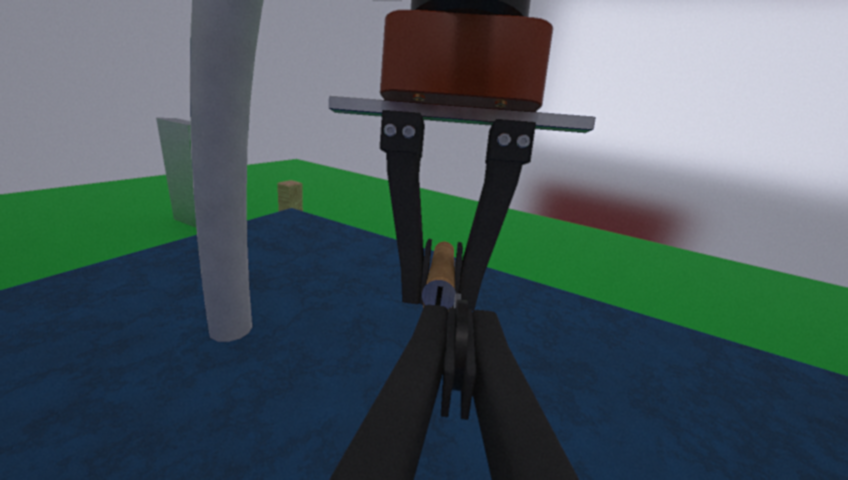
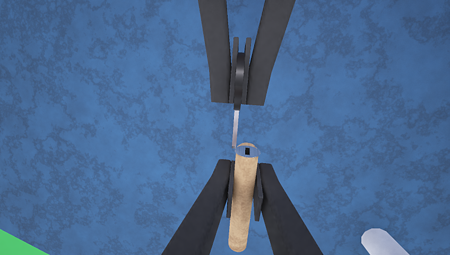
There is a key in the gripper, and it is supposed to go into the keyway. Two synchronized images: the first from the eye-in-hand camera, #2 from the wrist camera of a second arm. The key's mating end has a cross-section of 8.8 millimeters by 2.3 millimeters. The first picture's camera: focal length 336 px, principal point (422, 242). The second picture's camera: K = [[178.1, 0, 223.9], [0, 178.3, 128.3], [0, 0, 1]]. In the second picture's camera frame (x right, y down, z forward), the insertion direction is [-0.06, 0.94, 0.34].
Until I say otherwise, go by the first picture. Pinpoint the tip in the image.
(457, 300)

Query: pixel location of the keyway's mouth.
(439, 296)

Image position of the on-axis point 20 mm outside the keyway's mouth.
(436, 316)

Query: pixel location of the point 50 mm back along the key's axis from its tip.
(459, 368)

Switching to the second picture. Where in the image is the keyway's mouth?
(247, 151)

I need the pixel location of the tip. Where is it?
(233, 147)

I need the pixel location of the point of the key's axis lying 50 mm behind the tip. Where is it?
(241, 52)

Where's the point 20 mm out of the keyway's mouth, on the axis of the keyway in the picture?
(251, 117)

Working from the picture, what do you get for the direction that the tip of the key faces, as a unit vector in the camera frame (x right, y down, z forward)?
[-0.05, 0.93, 0.35]

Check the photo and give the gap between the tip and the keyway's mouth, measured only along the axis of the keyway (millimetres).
1.2 mm

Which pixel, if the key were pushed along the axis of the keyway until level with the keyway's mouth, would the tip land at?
(233, 149)

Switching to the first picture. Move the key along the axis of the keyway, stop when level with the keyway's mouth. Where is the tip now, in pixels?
(456, 299)

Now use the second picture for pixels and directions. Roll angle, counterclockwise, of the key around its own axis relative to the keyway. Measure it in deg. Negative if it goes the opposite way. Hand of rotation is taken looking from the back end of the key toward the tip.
3

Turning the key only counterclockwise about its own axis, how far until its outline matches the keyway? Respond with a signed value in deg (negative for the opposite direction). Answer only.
-3

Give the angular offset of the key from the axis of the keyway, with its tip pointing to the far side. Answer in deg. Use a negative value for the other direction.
1

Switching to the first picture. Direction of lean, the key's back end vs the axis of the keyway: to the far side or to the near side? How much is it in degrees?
Near side, 1 degree

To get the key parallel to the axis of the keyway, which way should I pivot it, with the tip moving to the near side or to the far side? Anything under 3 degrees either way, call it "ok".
ok

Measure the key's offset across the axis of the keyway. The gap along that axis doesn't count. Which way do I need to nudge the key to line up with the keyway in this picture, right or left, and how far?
Left, 7.8 mm
